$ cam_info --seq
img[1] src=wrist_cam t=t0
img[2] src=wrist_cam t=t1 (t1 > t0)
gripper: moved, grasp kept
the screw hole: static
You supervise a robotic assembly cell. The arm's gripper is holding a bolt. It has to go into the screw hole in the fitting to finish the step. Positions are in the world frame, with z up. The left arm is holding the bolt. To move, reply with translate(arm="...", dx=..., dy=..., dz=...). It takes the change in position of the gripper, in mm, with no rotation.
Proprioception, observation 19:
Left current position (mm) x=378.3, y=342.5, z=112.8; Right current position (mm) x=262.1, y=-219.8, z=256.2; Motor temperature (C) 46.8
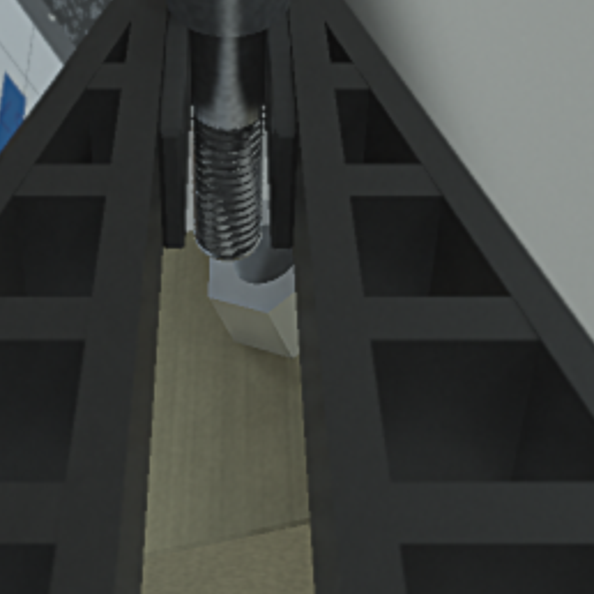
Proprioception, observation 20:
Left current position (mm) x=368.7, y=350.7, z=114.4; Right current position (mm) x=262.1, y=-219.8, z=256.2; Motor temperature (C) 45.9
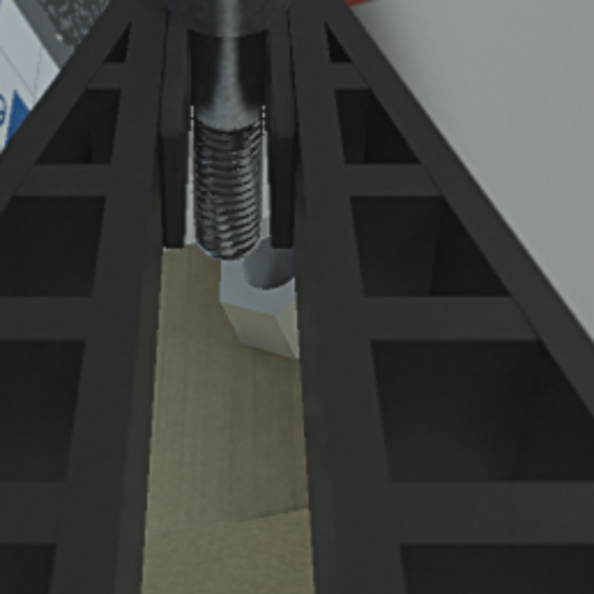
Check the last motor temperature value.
45.9 C

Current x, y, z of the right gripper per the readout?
x=262.1, y=-219.8, z=256.2

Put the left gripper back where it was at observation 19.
translate(arm="left", dx=9.6, dy=-8.2, dz=-1.6)
